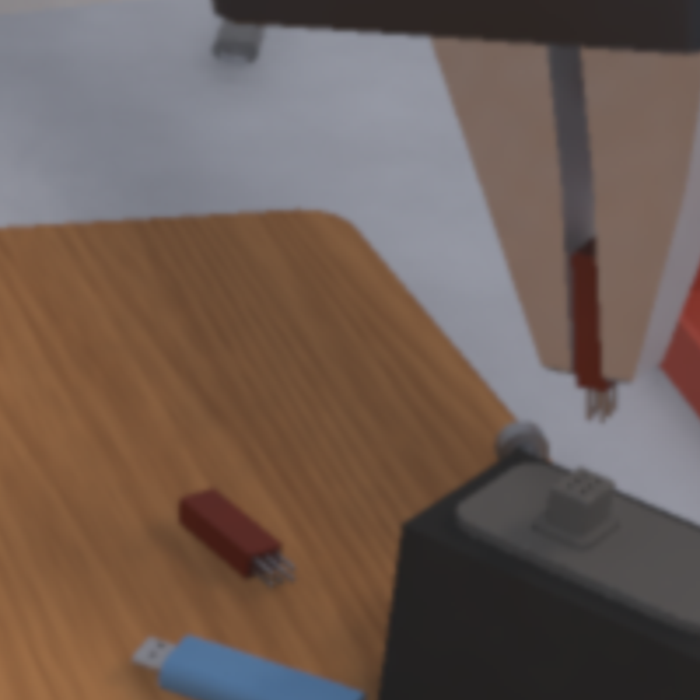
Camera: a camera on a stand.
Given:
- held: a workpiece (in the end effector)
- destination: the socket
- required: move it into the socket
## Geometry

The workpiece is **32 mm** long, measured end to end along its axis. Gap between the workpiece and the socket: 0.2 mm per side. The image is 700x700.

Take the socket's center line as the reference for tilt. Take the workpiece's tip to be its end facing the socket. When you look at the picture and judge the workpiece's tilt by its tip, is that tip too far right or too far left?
The tip is too far right.
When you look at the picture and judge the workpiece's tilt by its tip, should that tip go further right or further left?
The tip should go further left.
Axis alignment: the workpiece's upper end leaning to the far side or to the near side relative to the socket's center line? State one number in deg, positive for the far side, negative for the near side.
1
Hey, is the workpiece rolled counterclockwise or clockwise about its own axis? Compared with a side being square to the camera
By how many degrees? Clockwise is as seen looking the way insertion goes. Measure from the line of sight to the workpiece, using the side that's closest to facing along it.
Hard to tell from this view: somewhere between 64° clockwise and 15° clockwise. I'd look again from closer, or from another side.
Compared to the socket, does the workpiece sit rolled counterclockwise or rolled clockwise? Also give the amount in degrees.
Unclear from this view: probably between 34° clockwise and 15° counterclockwise. A closer look or another angle would help.
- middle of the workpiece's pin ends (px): (602, 415)
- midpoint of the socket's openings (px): (583, 483)
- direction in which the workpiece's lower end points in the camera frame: [0.08, 0.90, 0.42]
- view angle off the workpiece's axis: 64°
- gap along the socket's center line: 12.4 mm
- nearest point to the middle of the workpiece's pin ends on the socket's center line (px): (594, 422)
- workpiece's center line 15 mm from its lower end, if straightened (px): (615, 339)
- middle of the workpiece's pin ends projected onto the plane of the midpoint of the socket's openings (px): (591, 475)
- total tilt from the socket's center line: 10°
